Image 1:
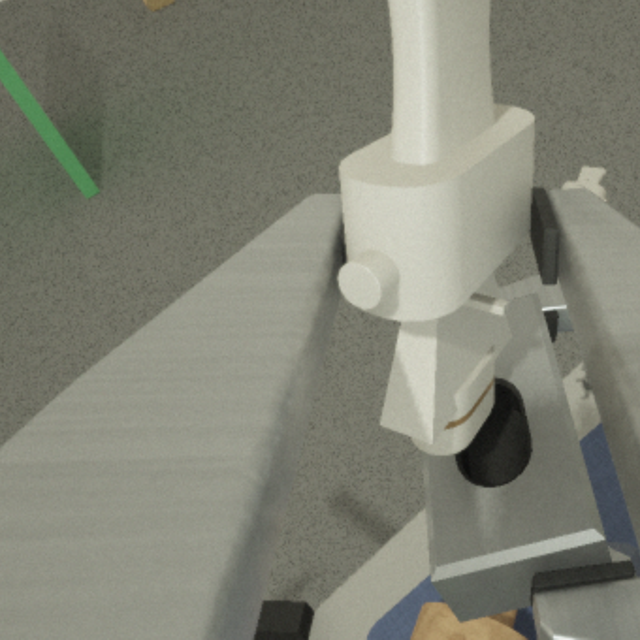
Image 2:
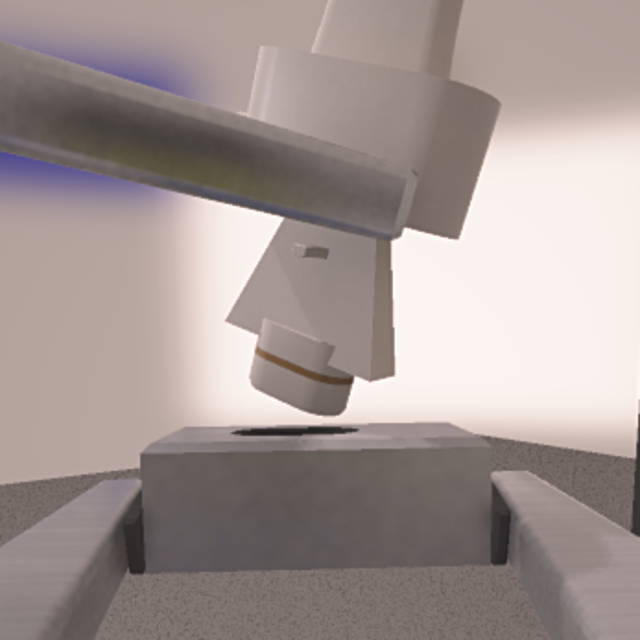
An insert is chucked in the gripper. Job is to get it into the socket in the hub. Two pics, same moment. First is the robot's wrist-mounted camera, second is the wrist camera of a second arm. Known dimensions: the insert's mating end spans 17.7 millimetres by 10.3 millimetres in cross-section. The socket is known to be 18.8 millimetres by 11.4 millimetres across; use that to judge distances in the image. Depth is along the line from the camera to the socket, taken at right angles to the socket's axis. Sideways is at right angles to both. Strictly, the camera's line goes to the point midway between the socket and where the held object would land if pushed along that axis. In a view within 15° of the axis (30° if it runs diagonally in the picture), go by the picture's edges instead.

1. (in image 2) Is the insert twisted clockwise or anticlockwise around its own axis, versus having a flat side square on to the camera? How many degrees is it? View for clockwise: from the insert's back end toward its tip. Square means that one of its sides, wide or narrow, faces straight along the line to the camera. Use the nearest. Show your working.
Across its tip, its midline runs from (257, 378) to (337, 415)
Square to the camera, that would run from (247, 384) to (344, 408)
So it's rolled about 30° clockwise
Answer: 30 deg clockwise

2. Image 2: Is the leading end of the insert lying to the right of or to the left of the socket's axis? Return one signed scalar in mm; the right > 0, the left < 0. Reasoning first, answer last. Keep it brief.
Tip at (296, 396), socket at (295, 431)
Gap along the axis ≈ 5.3 mm
Pushed straight in, it lands at (296, 428)
Its miss has a component of 1.7 px to the right
Scale that way ≈ 6.18 px/mm
Offset = 1.7 / 6.18 = 0.3 mm
Answer: 0.3

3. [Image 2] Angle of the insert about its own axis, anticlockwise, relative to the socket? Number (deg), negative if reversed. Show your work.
Across its tip, its midline runs from (257, 378) to (337, 415)
Matched to the socket, that would run from (246, 384) to (344, 408)
So it's rolled about 32° clockwise
Answer: -32

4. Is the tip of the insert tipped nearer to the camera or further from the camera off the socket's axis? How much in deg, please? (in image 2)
16 deg further

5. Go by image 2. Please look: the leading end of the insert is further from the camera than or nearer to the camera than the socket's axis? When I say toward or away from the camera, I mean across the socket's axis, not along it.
further

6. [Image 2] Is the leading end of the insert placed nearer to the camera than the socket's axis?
no

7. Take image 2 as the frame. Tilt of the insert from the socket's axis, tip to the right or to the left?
left

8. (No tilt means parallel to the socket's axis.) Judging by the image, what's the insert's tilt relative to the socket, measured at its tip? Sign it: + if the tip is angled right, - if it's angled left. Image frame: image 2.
-15°

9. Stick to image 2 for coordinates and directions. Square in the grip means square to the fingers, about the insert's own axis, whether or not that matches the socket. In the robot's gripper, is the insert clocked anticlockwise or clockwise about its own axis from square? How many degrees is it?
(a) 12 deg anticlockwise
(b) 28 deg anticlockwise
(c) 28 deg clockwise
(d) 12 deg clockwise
c

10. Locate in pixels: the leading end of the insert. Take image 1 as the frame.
(453, 418)

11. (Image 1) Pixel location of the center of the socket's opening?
(490, 428)

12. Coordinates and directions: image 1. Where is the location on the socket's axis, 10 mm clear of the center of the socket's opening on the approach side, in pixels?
(476, 395)

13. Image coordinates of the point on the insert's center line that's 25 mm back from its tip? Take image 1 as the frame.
(449, 286)

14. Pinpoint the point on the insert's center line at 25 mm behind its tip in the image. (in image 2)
(334, 244)

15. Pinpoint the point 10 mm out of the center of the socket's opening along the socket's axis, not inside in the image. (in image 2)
(293, 367)

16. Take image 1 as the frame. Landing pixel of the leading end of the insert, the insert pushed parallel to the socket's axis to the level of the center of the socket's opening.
(460, 435)
